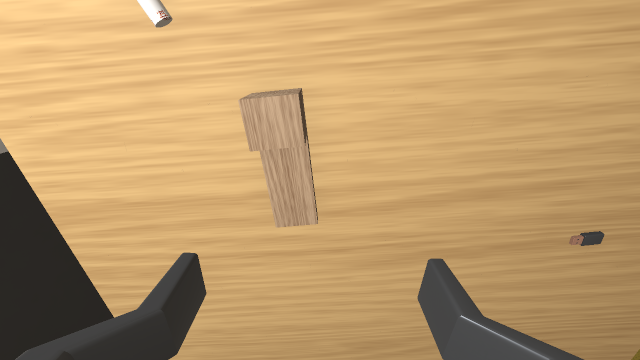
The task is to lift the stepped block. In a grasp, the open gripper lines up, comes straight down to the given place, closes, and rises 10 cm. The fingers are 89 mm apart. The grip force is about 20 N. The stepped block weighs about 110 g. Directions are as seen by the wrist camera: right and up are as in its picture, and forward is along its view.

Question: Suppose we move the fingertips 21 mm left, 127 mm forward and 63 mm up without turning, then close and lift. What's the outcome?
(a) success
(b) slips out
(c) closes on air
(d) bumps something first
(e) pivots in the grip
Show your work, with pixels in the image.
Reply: Open fingertips: (244, 152) and (343, 155)
Their height above the table: 48 mm
Way in: clear.
Between the pads: nothing. They close 2 mm short of it.
Answer: c

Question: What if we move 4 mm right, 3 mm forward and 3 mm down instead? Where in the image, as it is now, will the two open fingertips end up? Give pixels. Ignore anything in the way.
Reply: (215, 280) and (428, 285)

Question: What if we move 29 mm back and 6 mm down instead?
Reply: (156, 333) and (461, 338)
